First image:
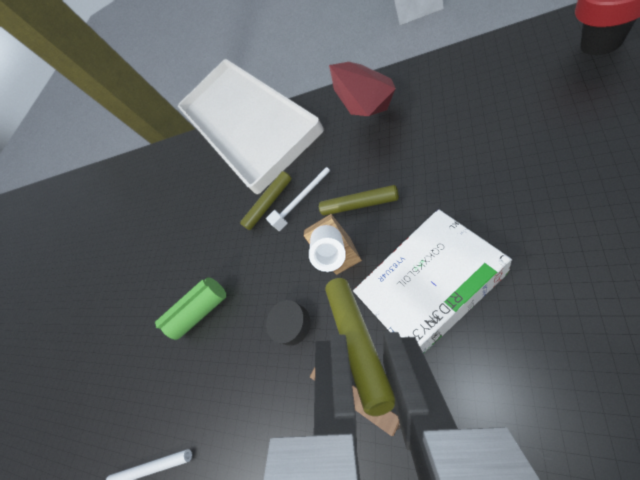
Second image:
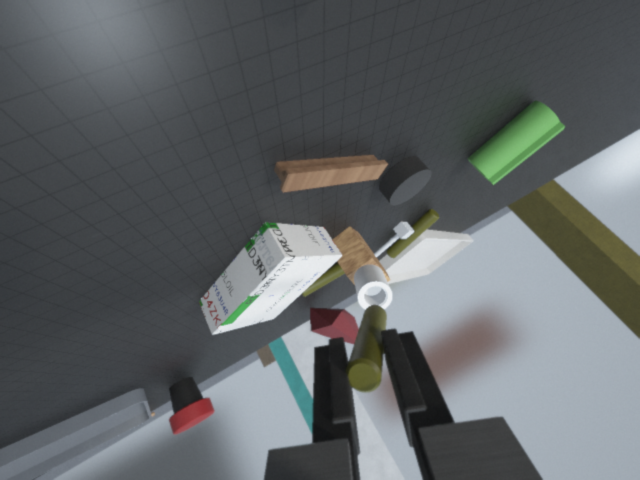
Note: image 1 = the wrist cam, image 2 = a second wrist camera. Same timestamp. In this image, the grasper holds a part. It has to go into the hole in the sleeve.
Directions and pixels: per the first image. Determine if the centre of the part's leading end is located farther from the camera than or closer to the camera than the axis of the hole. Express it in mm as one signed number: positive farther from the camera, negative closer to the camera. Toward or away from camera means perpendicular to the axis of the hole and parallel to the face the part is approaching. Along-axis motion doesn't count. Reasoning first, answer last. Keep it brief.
The first image: leading end at (336, 285), hole at (327, 255)
The second image: leading end at (375, 315), hole at (375, 296)
Let g be the gap along the axis, d the offset away from the first image's camera, and s the offset to the right in the first image
s ≈ 3.6 mm
In the first image it looks 15.5 mm out along the axis: 0.38 g + 0.92 d - 0.02 s = 15.5
In the second image it looks 8.9 mm out along the axis: 0.52 g - 0.85 d - 0.1 s = 8.9
Solving: g = 27.1 mm, d = 5.7 mm
=> 5.7

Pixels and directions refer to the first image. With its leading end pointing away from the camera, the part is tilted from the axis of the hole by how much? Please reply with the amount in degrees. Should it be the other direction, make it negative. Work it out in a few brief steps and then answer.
Leading end at (336, 285)
50 mm back along its center line: (369, 376)
If it were straight, that would be at (343, 352)
The difference has a component of 31.1 px farther from the camera
At about 2.22 px/mm, that's 31.1 / 2.22 = 14.0 mm
Its tail end leans asin(14.0 / 50) = 16° that way, so its leading end points closer to the camera
=> -16

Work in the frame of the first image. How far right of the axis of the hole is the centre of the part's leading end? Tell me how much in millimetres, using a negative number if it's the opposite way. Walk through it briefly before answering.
Leading end at (336, 285), hole at (327, 255)
Gap along the axis ≈ 27.1 mm
Pushed straight in, it lands at (334, 263)
Its miss has a component of 6.1 px right
Scale that way ≈ 1.72 px/mm
Offset = 6.1 / 1.72 = 3.5 mm
=> 3.5

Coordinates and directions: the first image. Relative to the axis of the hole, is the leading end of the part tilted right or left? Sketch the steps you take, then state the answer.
Leading end at (336, 285)
50 mm back along its center line: (369, 376)
If it were straight, that would be at (343, 352)
The difference has a component of 24.7 px right
At about 2.76 px/mm, that's 24.7 / 2.76 = 8.9 mm
Its tail end leans asin(8.9 / 50) = 10° that way, so its leading end points left
=> Left
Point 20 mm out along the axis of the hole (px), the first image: (328, 269)
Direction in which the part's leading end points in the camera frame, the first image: [-0.20, -0.56, 0.80]
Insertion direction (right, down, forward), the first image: [0.00, -0.33, 0.94]
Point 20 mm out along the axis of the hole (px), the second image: (381, 315)
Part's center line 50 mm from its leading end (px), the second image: (366, 359)
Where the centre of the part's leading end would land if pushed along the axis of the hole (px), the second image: (367, 289)

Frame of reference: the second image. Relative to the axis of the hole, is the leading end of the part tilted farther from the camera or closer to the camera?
Farther
